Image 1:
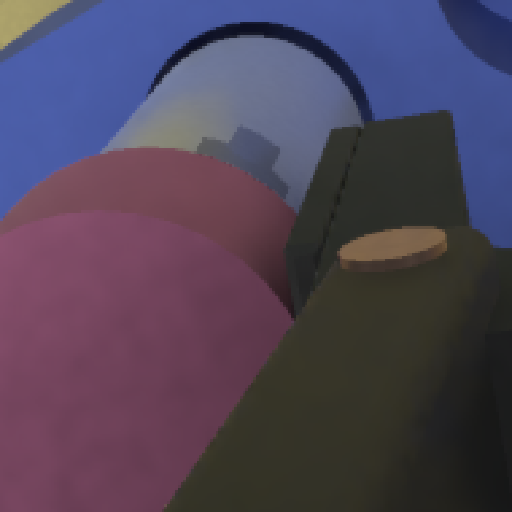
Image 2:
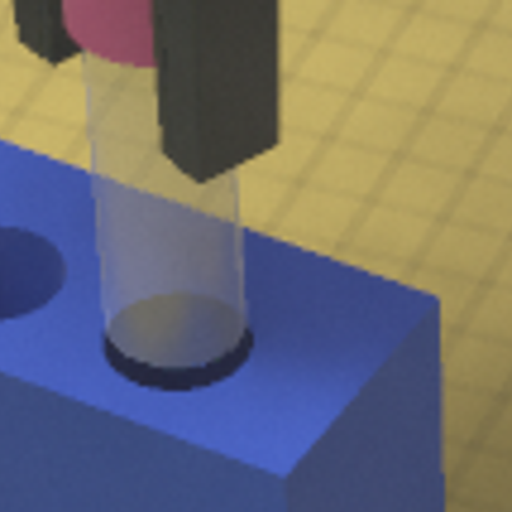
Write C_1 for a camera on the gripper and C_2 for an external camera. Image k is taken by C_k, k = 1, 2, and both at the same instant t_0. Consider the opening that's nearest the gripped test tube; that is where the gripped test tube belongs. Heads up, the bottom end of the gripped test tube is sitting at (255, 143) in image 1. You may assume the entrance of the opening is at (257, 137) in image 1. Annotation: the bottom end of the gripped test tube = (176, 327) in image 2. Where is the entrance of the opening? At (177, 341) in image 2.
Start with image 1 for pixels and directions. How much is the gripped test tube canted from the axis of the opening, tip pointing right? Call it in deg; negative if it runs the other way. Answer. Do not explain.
0
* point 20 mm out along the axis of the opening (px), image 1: (224, 198)
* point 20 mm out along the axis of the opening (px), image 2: (168, 214)
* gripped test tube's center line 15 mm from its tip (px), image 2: (169, 232)
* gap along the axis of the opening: 2 mm
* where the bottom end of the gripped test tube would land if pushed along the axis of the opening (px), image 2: (177, 341)
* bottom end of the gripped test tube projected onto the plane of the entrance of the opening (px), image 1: (258, 137)
